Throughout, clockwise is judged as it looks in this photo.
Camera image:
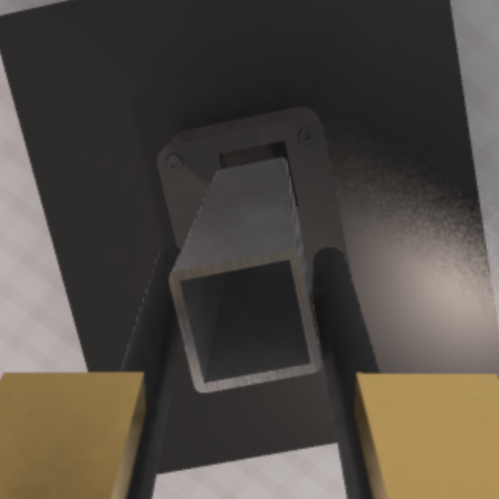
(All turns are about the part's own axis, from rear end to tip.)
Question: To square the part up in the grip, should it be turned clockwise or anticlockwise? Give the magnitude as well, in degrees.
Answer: 12° clockwise
